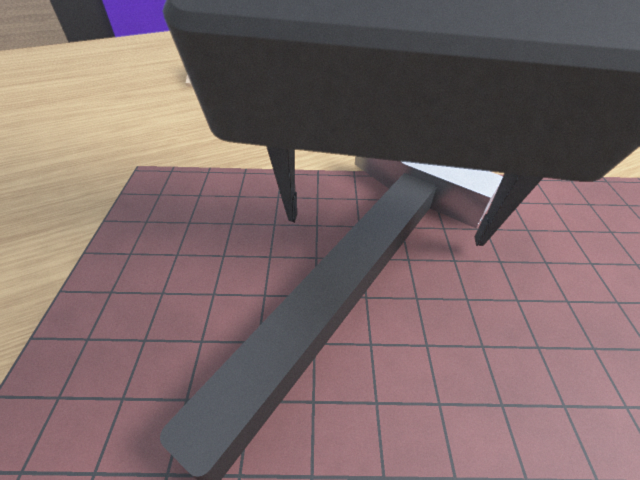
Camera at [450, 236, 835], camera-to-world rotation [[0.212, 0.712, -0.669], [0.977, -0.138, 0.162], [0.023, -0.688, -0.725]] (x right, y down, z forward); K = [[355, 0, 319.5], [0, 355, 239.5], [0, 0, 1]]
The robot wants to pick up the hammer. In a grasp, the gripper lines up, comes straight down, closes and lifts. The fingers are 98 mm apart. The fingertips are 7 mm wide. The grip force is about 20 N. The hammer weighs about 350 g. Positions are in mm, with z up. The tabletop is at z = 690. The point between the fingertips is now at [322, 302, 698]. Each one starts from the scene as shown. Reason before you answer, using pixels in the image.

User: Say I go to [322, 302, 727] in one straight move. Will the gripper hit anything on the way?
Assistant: Path of the gripper's tip: [383, 229] to [392, 188]
Height above the table: 8 mm to 37 mm
Nothing is in the way.
Answer: No.

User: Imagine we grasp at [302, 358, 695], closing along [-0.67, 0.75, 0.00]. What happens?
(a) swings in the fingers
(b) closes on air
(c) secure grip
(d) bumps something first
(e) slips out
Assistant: Open fingertips: [422, 244] and [482, 162]
Their height above the table: 5 mm
Way in: clear.
The fingers overlap it by 18 mm from their tips.
Width at the pads: 22 mm
Once gripped, the pads press on it head-on.
Weight: about 350 g
Center of mass: [422, 189], 22 mm horizontally from the middle of where it's gripped
The pads can hold that.
Answer: c

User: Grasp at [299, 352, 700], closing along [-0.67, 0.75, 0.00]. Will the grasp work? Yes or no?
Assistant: Open fingertips: [413, 236] and [475, 155]
Their height above the table: 10 mm
Way in: clear.
The fingers overlap it by 14 mm from their tips.
Width at the pads: 23 mm
Once gripped, the pads press on it head-on.
Weight: about 350 g
Center of mass: [422, 189], 18 mm horizontally from the middle of where it's gripped
The pads can hold that.
Answer: Yes

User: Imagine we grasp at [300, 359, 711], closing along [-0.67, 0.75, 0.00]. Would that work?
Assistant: Open fingertips: [431, 220] and [491, 140]
Their height above the table: 21 mm
Way in: clear.
The fingers overlap it by 3 mm from their tips.
Width at the pads: 23 mm
Once gripped, the pads press on it head-on.
Weight: about 350 g
Center of mass: [422, 189], 21 mm horizontally from the middle of where it's gripped
The pads can hold that.
Answer: Yes.

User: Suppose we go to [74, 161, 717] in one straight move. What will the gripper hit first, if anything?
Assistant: Path of the gripper's tip: [383, 229] to [150, 47]
Height above the table: 8 mm to 27 mm
After 33 mm, a finger hits the hammer at [429, 194].
Answer: The hammer
